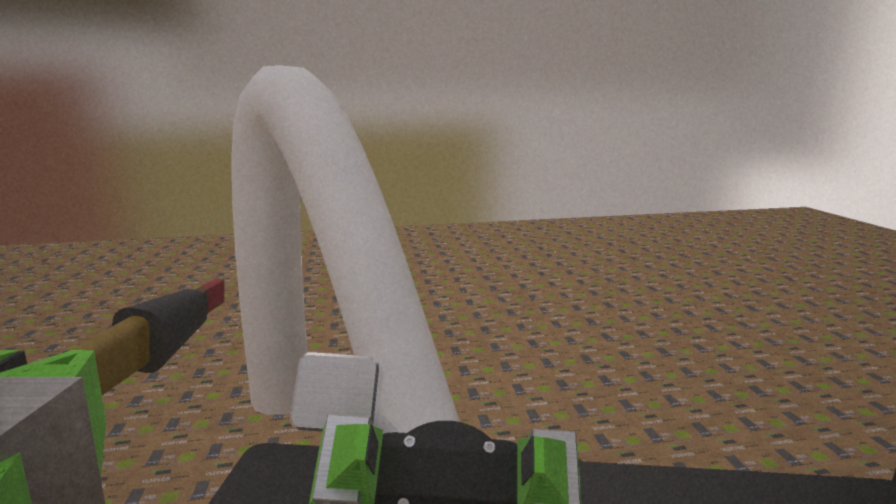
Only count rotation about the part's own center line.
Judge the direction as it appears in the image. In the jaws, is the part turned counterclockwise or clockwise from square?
clockwise

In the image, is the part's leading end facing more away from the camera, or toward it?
away

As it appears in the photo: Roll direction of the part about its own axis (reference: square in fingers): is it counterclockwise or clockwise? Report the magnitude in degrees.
7° clockwise
